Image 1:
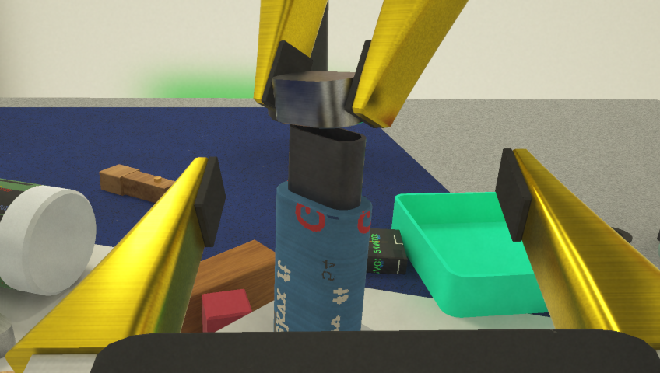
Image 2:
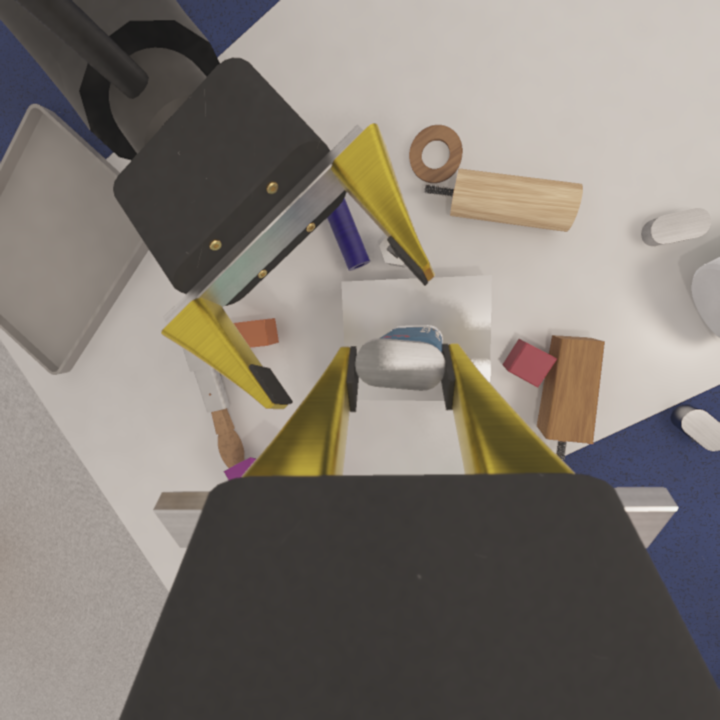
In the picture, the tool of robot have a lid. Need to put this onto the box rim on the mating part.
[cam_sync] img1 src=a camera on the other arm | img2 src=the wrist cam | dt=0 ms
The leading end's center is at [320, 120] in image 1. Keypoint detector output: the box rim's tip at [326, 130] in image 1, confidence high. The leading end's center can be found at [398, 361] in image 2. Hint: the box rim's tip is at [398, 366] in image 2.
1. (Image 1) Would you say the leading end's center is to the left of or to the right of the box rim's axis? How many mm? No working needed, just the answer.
2.2 mm left

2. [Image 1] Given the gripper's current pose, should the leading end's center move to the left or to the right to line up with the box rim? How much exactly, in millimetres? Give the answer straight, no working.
2.2 mm right

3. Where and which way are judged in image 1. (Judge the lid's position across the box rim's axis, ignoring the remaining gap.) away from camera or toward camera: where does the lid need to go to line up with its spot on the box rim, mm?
away from camera, 1.6 mm

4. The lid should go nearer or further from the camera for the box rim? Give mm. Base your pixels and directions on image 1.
Further, 1.6 mm.

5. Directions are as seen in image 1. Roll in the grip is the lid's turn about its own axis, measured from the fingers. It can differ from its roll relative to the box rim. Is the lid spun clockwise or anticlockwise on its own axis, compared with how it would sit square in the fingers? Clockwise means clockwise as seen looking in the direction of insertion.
clockwise

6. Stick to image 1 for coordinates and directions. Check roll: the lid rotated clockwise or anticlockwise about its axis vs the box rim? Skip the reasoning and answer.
clockwise

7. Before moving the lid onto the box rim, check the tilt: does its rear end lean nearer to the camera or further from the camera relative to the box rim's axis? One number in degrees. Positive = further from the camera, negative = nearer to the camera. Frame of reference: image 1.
4

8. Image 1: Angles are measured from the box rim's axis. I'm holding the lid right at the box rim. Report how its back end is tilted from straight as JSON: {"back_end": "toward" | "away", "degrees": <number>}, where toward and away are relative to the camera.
{"back_end": "away", "degrees": 4}

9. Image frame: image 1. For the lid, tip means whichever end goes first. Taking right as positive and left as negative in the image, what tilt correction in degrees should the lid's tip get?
-9°

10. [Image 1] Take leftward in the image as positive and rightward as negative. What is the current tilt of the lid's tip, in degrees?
-9°
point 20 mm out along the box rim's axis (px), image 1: [330, 64]
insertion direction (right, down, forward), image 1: [-0.05, 0.93, 0.37]
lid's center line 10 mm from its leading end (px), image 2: [399, 364]
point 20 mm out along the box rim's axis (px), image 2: [391, 376]
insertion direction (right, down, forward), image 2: [0.17, -0.17, 0.97]
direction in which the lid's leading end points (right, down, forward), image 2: [0.02, -0.12, 0.99]
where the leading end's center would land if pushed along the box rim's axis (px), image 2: [399, 360]
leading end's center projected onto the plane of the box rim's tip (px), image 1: [319, 132]
